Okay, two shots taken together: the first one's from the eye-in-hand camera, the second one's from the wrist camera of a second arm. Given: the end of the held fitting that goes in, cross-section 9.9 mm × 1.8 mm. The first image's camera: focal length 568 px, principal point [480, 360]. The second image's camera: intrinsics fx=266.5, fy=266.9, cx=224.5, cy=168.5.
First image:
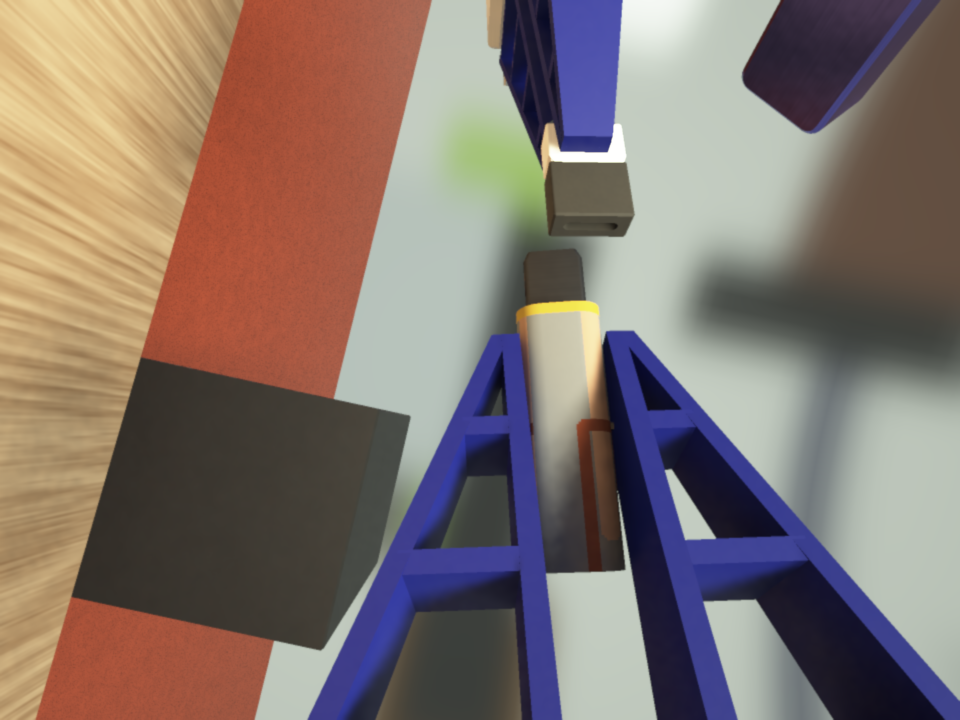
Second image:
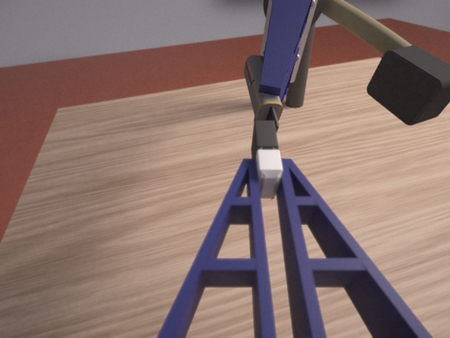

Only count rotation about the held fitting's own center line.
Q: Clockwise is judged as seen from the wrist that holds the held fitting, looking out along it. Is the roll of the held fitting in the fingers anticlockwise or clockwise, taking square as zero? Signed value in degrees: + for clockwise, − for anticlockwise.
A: -6

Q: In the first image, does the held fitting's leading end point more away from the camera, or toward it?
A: away
